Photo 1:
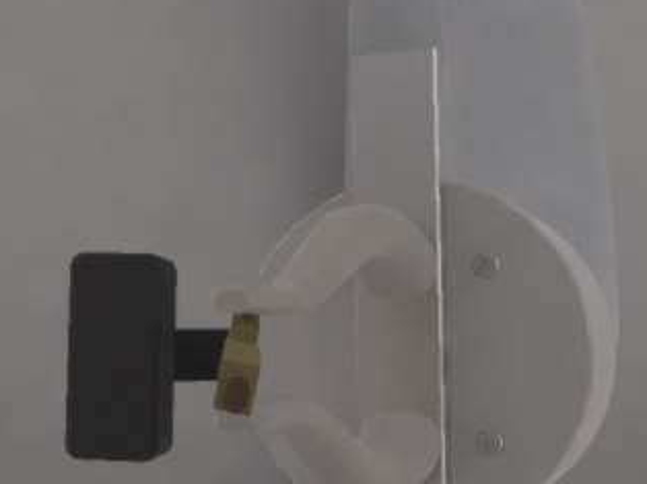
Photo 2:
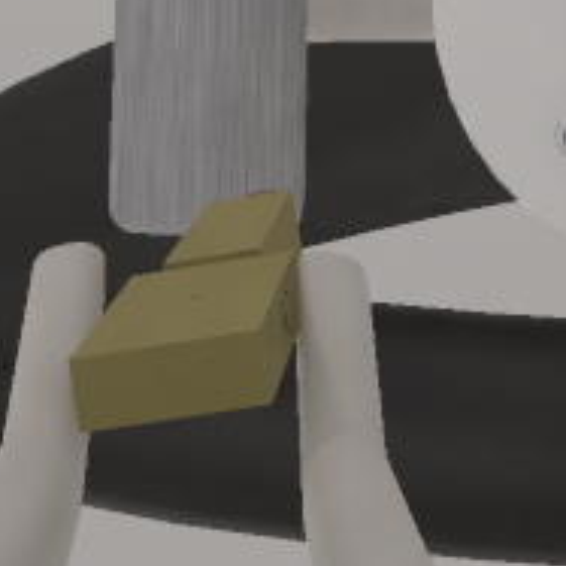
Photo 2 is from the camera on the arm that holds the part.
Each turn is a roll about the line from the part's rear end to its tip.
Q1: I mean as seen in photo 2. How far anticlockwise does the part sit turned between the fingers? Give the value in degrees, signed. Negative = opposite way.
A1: 12
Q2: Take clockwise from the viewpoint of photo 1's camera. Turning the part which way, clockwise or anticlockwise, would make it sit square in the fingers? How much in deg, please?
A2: Anticlockwise, 12°
